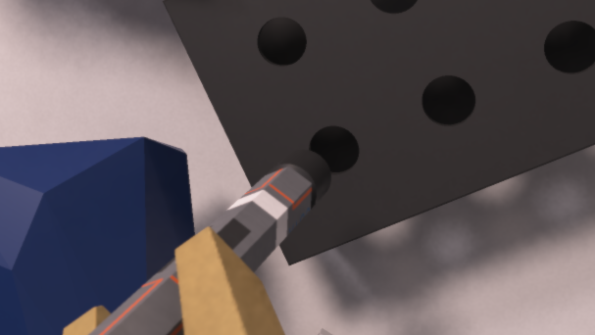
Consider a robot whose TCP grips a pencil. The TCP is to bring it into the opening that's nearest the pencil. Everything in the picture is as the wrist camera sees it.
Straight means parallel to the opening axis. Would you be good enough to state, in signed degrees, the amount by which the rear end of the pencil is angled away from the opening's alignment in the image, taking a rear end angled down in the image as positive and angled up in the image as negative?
+7°

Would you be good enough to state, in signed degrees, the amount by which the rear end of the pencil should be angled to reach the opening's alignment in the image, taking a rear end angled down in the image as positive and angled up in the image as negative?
-7°

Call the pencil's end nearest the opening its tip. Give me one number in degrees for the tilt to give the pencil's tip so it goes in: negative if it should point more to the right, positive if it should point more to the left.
+10°
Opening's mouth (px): (333, 150)
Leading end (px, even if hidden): (307, 173)
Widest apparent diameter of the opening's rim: 51 px
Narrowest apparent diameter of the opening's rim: 48 px
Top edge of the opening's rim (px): (334, 125)
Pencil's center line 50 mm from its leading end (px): (183, 296)

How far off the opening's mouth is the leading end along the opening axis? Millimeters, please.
Hard to tell when looking along the axis: about 9 to 30 mm. A side view would help.
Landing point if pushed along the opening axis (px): (325, 147)
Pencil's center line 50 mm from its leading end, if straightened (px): (249, 255)
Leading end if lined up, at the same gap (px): (316, 176)
